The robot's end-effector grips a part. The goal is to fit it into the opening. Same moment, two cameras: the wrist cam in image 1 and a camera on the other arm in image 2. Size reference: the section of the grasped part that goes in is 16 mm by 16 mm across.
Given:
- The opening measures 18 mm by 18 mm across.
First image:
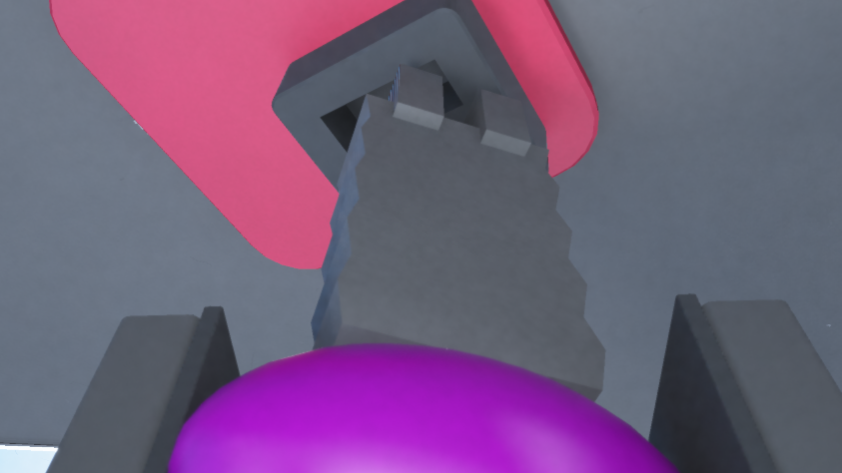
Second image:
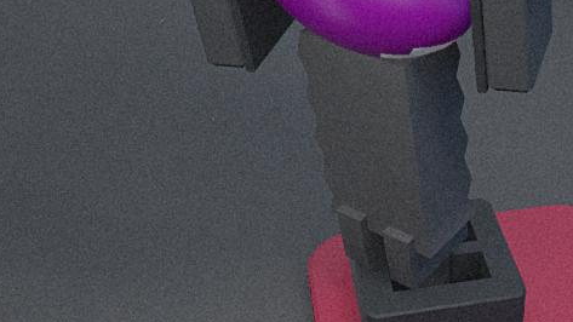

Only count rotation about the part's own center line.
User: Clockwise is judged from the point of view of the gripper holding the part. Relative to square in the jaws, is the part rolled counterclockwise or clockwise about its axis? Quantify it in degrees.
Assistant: 21° clockwise
